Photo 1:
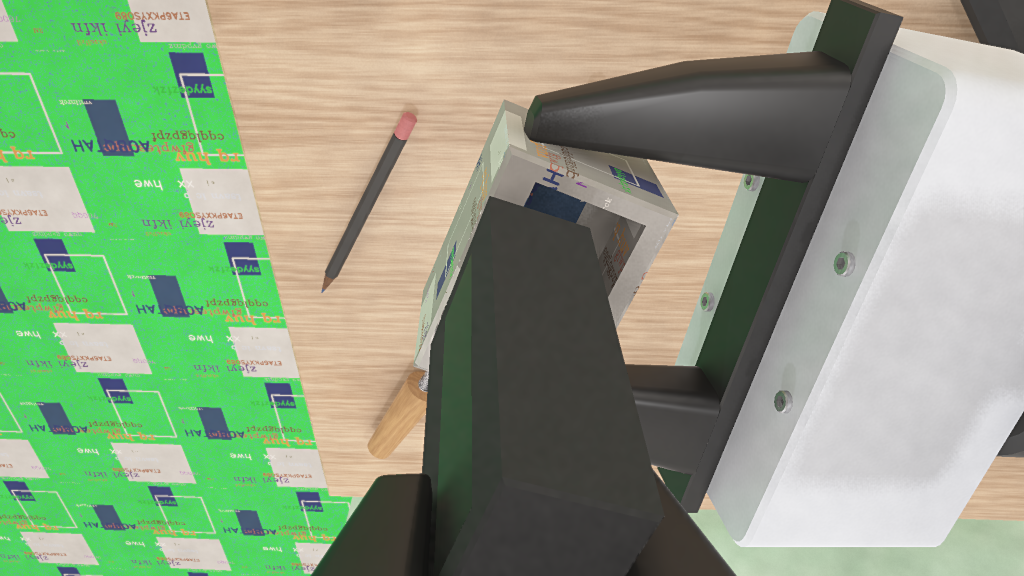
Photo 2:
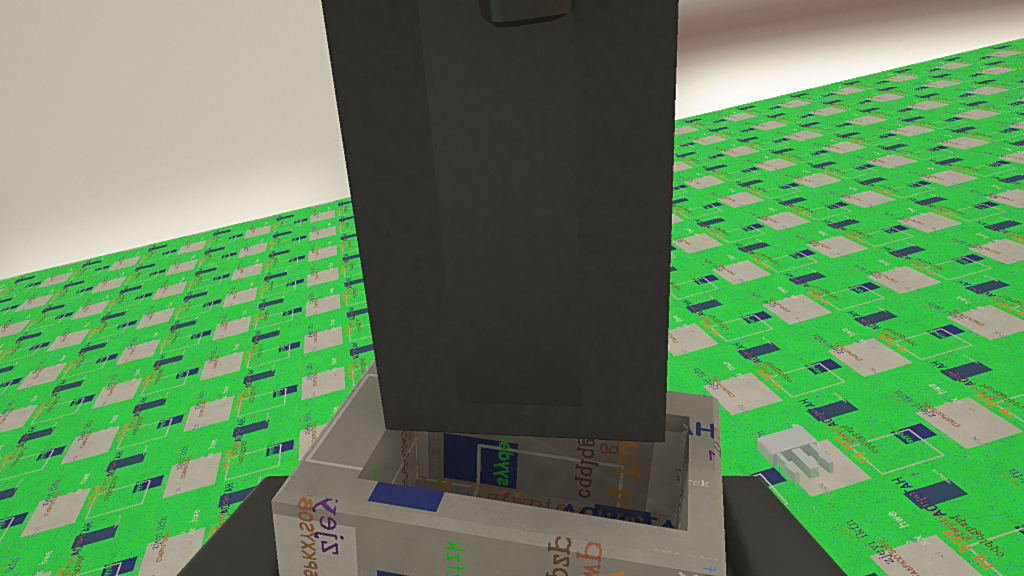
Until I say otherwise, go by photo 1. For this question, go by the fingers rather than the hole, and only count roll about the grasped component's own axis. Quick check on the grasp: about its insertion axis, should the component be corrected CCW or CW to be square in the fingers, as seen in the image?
CCW
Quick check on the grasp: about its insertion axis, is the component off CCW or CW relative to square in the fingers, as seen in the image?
CW
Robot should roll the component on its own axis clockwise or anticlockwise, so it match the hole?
clockwise
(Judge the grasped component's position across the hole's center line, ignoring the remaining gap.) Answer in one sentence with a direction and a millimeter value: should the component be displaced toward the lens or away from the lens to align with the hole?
It should be displaced 2.5 mm away from the lens.
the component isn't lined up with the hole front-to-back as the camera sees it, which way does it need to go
back, away from the camera
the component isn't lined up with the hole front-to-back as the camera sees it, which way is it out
forward, toward the camera
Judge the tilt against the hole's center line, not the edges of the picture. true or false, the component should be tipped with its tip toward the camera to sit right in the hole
false
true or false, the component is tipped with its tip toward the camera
true
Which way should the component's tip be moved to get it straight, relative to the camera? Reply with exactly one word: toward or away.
away
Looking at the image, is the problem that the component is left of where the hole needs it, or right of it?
It's left of it.
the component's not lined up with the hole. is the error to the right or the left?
to the left
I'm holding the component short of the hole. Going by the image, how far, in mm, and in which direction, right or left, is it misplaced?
8.1 mm, left
